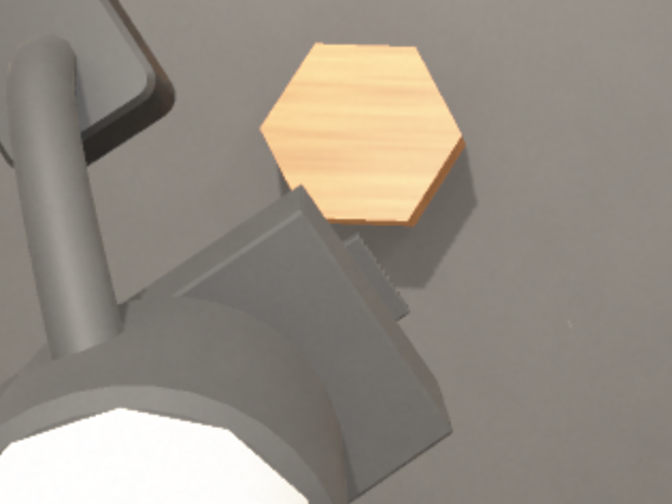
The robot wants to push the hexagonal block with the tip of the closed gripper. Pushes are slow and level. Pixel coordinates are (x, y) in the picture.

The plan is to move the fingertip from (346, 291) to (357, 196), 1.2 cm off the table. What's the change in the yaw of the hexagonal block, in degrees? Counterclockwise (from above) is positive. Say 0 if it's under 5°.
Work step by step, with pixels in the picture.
In the picture, it goes mostly up.
The center of mass is at (365, 136).
The push's line passes through the center of mass.
Pushing up, through the center of mass, slides it with almost no turn.
Answer: 0
